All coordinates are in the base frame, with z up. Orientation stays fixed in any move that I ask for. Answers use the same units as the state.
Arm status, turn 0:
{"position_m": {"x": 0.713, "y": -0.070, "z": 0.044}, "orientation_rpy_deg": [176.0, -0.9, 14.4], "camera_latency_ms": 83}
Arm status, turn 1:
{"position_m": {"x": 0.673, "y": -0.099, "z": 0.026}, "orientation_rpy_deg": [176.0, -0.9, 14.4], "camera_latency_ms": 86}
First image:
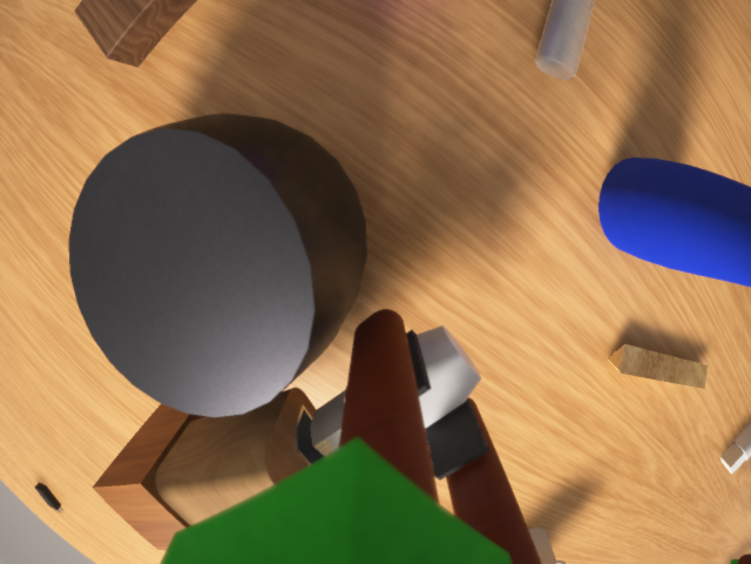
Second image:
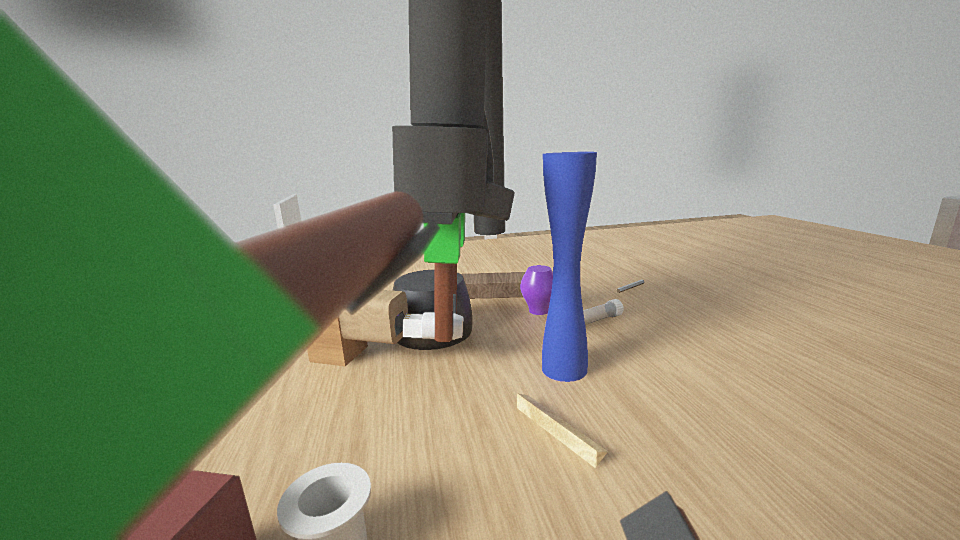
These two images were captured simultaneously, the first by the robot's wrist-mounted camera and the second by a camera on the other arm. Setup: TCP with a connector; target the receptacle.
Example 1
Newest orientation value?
[176.0, -0.9, 14.4]
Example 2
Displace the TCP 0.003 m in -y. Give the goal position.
{"x": 0.673, "y": -0.102, "z": 0.026}
